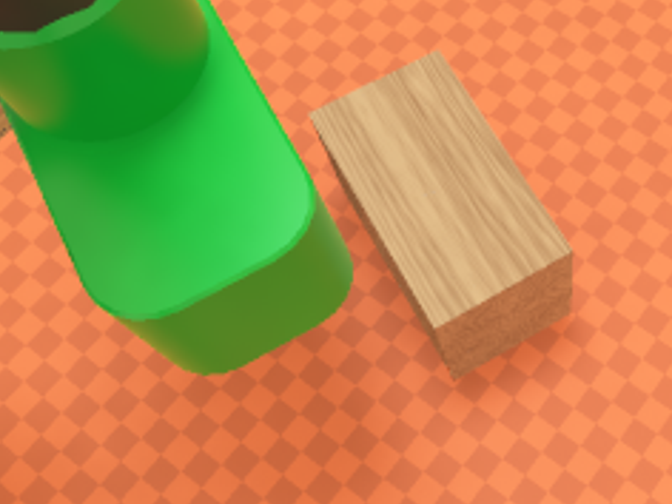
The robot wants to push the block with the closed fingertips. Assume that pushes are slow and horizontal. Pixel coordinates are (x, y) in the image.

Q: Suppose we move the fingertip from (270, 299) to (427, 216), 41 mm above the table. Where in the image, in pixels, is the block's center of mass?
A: (446, 218)

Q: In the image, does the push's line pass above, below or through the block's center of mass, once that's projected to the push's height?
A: Through it

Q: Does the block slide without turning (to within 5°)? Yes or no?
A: Yes
